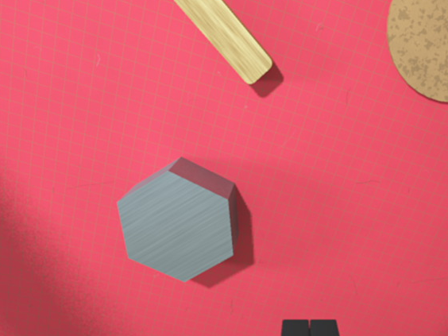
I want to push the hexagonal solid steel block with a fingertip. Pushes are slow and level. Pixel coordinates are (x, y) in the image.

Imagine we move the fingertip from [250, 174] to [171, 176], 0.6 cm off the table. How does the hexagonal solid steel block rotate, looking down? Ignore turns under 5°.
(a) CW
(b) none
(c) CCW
c
